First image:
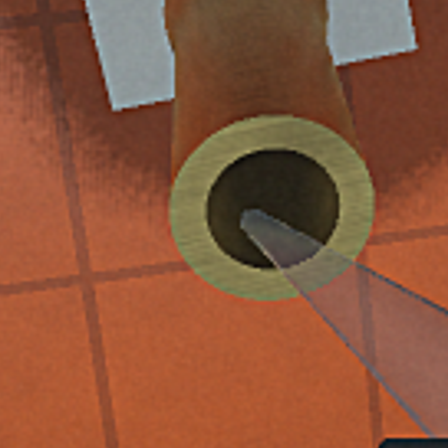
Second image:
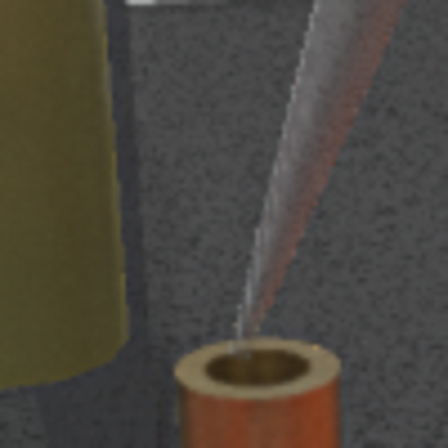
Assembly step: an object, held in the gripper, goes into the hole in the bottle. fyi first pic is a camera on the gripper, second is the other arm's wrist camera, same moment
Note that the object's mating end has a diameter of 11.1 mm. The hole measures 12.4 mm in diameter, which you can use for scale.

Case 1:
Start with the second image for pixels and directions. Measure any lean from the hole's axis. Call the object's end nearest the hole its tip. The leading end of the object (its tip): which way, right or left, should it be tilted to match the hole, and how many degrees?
Right, 21°

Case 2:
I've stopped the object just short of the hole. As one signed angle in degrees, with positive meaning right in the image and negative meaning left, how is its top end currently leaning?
21°

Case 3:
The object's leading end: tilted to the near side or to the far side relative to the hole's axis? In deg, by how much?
Near side, 4°

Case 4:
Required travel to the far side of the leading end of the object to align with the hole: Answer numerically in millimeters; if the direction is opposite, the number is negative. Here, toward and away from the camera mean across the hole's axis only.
0.3
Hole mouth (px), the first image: [273, 209]
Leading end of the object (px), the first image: [251, 220]
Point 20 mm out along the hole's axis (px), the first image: [286, 301]
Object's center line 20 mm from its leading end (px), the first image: [349, 296]
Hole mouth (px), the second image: [257, 367]
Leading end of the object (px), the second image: [238, 353]
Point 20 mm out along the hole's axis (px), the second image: [250, 199]
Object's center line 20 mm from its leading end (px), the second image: [294, 190]
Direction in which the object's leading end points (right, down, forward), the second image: [-0.35, 0.88, 0.33]
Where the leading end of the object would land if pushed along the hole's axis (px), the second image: [239, 369]
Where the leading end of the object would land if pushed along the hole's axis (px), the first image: [250, 212]

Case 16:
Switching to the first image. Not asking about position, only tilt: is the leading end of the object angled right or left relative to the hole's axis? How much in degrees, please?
Left, 21°
